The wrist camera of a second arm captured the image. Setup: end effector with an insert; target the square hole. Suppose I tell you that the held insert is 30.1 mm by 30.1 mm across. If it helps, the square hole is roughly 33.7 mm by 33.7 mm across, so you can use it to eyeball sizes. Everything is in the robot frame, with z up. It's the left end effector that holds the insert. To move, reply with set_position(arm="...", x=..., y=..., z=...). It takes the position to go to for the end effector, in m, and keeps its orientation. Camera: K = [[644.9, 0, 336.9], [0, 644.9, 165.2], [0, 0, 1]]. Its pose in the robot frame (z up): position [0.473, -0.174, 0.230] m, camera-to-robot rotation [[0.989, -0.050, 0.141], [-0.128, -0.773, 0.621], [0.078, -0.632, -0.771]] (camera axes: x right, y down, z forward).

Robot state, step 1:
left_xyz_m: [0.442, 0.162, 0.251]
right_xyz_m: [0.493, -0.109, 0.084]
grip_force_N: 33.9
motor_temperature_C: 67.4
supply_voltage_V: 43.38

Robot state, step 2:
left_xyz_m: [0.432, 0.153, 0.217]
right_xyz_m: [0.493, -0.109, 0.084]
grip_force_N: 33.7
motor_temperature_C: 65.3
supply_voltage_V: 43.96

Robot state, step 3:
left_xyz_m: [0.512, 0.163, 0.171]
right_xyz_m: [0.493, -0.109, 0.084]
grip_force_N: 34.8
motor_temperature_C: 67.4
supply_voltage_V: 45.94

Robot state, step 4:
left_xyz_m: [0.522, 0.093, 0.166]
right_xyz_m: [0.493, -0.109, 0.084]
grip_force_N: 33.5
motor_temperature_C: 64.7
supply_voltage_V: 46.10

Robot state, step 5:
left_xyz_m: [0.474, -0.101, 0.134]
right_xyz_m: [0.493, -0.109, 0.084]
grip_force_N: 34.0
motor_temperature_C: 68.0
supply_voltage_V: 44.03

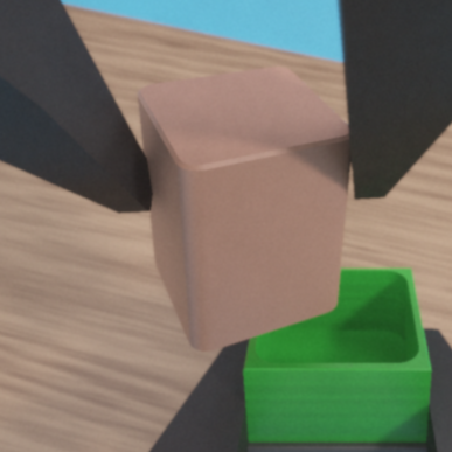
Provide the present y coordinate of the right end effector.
-0.109 m

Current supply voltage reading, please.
44.03 V

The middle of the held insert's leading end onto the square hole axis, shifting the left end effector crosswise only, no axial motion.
set_position(arm="left", x=0.494, y=-0.098, z=0.132)
